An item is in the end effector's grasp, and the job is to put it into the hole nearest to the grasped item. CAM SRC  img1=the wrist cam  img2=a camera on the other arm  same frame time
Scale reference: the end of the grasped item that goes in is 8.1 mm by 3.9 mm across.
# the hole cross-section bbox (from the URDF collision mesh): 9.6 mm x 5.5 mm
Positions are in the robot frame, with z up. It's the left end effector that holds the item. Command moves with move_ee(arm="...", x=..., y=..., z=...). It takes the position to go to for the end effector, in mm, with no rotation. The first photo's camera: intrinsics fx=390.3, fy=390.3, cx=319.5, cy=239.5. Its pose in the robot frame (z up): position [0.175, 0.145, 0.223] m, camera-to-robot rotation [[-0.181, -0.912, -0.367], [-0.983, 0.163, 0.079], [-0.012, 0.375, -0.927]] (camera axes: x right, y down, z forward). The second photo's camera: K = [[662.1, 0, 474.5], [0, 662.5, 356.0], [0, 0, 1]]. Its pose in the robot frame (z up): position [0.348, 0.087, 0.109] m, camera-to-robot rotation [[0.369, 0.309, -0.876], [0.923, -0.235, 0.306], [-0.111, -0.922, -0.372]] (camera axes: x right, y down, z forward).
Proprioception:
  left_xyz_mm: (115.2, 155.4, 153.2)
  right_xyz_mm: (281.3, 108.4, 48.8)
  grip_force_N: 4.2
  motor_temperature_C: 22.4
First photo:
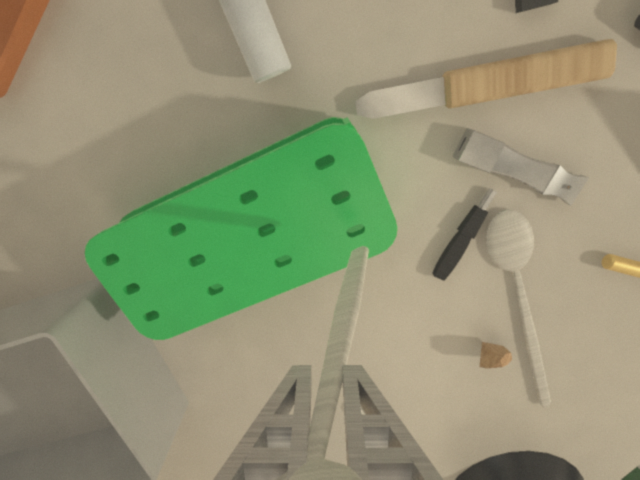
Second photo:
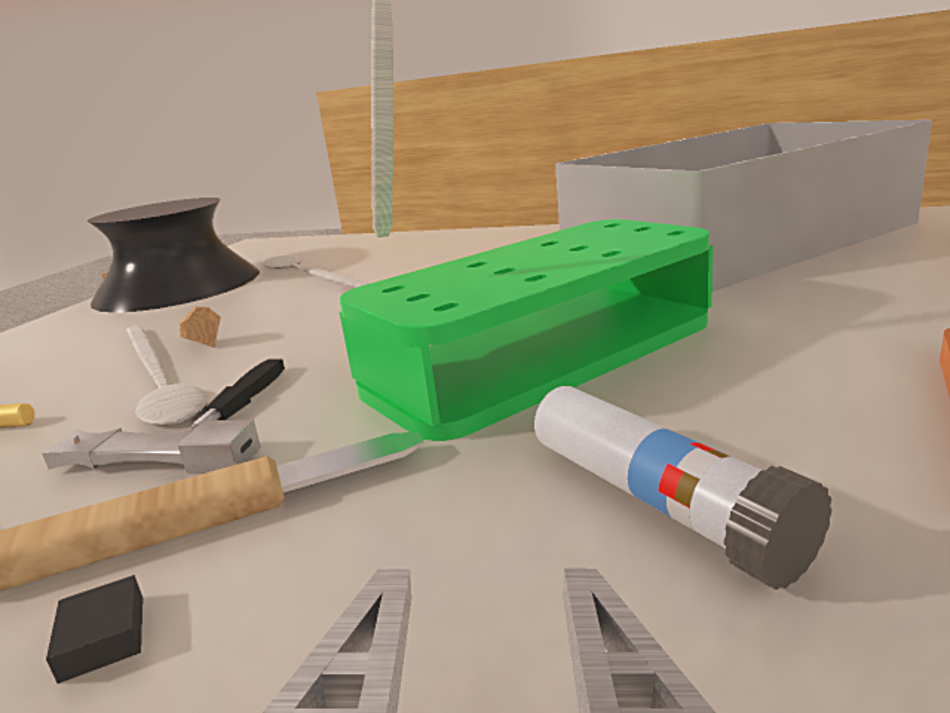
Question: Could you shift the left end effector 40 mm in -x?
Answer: move_ee(arm="left", x=75.2, y=155.4, z=153.2)
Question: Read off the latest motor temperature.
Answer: 22.4 C
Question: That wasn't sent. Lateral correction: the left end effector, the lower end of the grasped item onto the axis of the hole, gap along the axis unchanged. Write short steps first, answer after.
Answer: Now at (115.2, 155.4, 153.2)
Move by (1.4, 0.4, 0.0)
x: 115.2 + 1.4 = 116.6
y: 155.4 + 0.4 = 155.8
z: 153.2 + 0.0 = 153.2
Answer: move_ee(arm="left", x=116.6, y=155.8, z=153.2)
